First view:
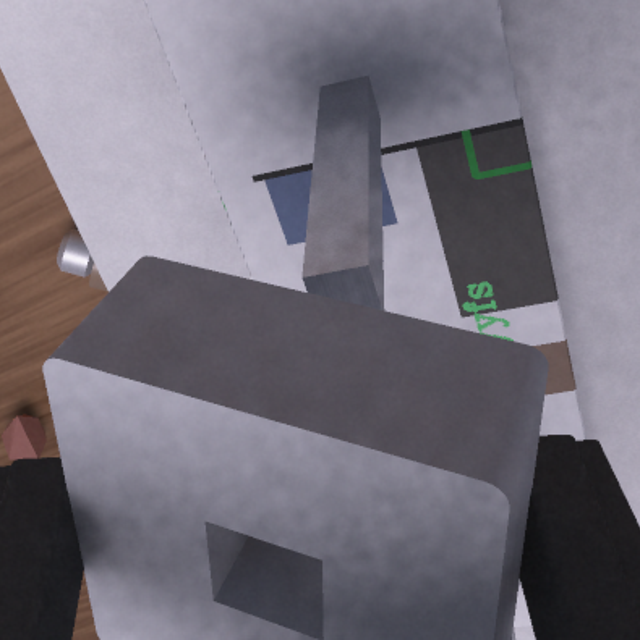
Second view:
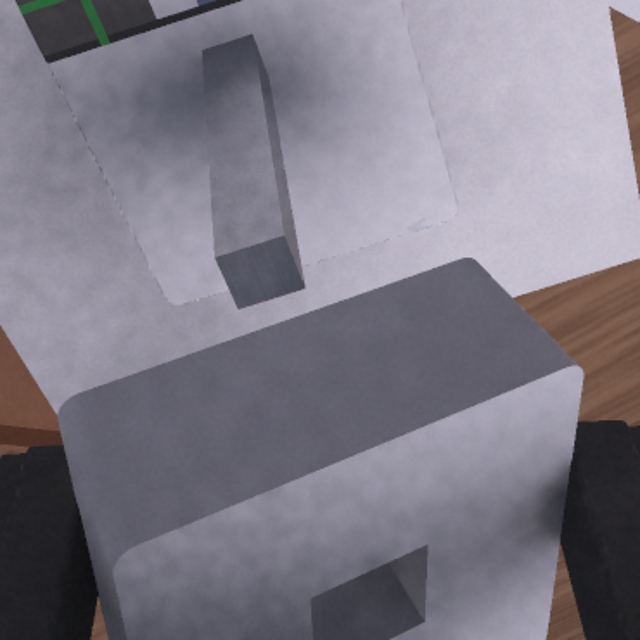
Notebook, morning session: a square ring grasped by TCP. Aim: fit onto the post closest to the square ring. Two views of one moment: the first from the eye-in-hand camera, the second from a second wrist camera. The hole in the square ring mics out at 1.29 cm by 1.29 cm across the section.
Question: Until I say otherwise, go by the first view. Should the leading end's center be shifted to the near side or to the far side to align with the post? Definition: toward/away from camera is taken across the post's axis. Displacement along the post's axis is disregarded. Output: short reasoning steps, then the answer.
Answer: The first view: leading end at [329, 452], post at [343, 297]
The second view: leading end at [292, 474], post at [260, 273]
Let g be the gap along the axis, d the offset away from the first view's camera, and s the offset to the right in the first view
s ≈ -1.1 mm
In the first view it looks 18.4 mm out along the axis: 0.63 g + 0.78 d = 18.4
In the second view it looks 23.0 mm out along the axis: 0.63 g - 0.77 d - 0.05 s = 23.0
Solving: g = 32.8 mm, d = -2.9 mm
Answer: Far side
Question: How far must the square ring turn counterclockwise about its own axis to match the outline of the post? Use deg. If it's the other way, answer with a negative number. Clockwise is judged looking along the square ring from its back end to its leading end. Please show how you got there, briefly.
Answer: Across its leading end, its midline runs from [155, 401] to [529, 511]
Matched to the post, that would run from [165, 437] to [527, 471]
So it's rolled about 15° clockwise
Answer: +15
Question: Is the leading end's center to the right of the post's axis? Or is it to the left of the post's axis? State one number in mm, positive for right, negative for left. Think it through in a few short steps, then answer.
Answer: Leading end at [329, 452], post at [343, 297]
Gap along the axis ≈ 32.8 mm
Pushed straight on, it lands at [337, 281]
Its miss has a component of 7.2 px left
Scale that way ≈ 6.76 px/mm
Offset = 7.2 / 6.76 = 1.1 mm
Answer: -1.1
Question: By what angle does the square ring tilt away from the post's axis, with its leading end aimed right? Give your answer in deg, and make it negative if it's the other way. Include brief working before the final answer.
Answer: Leading end at [329, 452]
10 mm back along its center line: [297, 517]
If it were straight, that would be at [326, 522]
The difference has a component of 29.2 px left
At about 9.07 px/mm, that's 29.2 / 9.07 = 3.2 mm
Its back end leans asin(3.2 / 10) = 19° that way, so its leading end points right
Answer: +19
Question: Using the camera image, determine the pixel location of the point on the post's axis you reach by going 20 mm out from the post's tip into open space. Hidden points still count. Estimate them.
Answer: [340, 394]
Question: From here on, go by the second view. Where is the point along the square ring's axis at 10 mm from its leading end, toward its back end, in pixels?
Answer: [331, 542]
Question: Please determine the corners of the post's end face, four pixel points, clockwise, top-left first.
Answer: [214, 257], [284, 235], [305, 288], [238, 309]
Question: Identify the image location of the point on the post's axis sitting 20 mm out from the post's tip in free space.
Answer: [273, 376]
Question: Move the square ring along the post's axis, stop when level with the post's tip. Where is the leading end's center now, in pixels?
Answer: [268, 289]
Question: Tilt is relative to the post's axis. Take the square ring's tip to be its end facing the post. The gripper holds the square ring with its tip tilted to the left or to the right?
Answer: The tip is tilted to the left.
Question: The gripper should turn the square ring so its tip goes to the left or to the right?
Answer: So the tip goes to the right.
